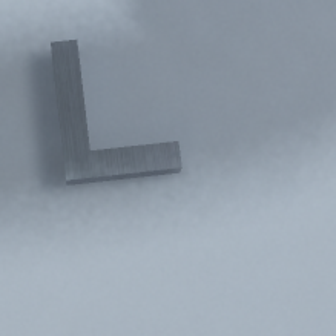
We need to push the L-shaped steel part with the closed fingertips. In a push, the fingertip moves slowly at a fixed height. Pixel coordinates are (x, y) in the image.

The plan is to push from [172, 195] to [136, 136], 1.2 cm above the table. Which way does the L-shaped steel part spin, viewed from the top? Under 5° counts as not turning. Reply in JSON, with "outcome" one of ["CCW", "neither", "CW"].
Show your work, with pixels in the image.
In the image, it goes mostly up.
The center of mass is at [95, 131].
The push's line passes right of the center of mass.
Pushing up, right of the center of mass, turns it counterclockwise.
Answer: {"outcome": "CCW"}
